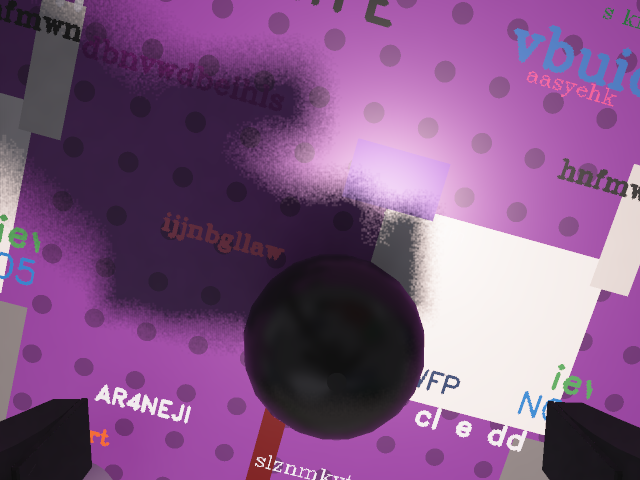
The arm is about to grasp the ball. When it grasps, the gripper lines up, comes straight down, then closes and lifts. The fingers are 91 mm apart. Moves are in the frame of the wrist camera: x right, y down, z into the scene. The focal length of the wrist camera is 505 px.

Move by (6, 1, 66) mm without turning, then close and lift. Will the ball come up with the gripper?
No

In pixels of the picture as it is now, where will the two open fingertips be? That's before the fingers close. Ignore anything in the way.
(199, 360) and (474, 361)
